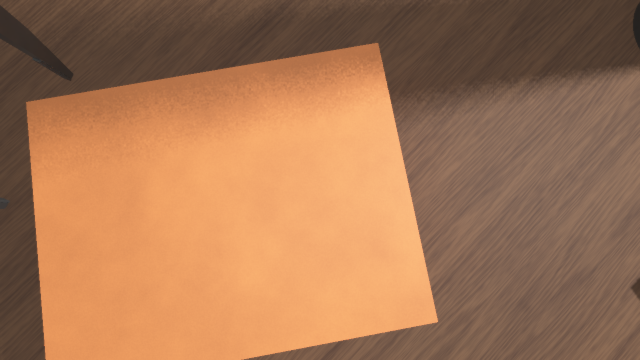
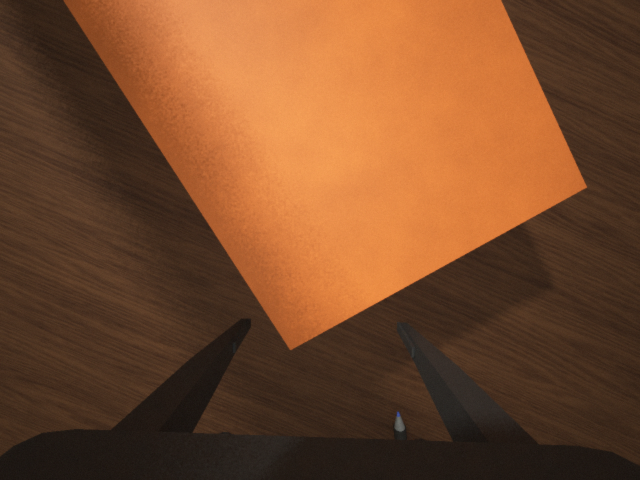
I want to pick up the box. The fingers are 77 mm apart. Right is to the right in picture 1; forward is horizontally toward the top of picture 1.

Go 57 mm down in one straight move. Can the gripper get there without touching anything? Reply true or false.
true
